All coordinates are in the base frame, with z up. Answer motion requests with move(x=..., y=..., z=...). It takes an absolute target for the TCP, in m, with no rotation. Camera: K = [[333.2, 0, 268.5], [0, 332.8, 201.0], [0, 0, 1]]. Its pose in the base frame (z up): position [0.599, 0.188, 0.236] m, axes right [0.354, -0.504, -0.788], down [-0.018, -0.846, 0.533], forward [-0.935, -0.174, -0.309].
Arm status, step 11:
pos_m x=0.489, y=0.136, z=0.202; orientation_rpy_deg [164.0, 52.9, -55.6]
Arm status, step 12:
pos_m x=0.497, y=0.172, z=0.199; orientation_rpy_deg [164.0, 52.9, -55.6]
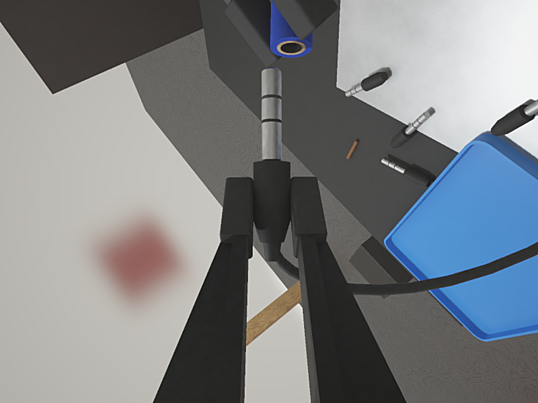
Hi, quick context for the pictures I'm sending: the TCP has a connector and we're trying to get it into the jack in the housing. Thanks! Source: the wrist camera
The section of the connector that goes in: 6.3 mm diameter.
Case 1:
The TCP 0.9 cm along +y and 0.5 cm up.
move(x=0.497, y=0.181, z=0.204)
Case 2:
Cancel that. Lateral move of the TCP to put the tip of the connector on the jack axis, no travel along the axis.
move(x=0.498, y=0.169, z=0.194)
